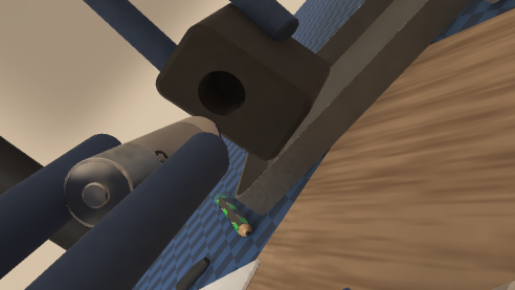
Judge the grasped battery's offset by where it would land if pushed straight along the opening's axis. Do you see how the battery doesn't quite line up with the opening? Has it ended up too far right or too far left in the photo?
It's ended up too far right.
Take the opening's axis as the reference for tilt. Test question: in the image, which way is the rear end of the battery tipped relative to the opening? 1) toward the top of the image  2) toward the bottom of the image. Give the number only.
1
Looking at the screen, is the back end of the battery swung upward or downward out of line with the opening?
upward
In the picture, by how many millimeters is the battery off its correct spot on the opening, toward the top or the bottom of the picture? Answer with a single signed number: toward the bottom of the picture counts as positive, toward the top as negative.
+5.3 mm
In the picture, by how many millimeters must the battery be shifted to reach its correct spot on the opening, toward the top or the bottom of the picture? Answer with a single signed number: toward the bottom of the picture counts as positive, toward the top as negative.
-5.3 mm
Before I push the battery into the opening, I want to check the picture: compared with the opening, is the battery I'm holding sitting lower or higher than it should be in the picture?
lower
